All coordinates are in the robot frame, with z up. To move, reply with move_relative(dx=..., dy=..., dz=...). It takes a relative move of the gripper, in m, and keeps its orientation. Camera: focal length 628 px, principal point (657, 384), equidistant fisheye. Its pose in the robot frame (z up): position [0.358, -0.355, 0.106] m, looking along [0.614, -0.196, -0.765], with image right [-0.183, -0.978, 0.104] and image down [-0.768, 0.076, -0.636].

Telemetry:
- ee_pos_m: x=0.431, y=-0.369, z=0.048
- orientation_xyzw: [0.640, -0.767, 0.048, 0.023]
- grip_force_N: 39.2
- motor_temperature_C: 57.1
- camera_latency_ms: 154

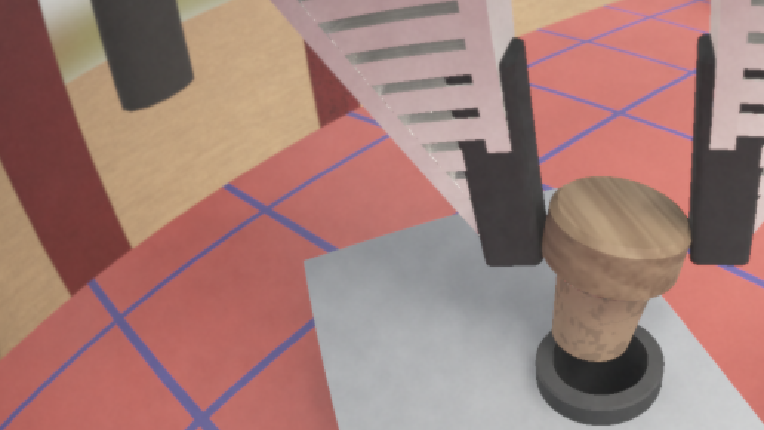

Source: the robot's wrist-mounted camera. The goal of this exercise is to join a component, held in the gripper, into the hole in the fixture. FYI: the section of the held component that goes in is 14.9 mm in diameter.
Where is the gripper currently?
x=0.431, y=-0.369, z=0.048
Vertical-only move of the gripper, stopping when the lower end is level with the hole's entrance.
move_relative(dx=0.000, dy=0.000, dz=-0.003)
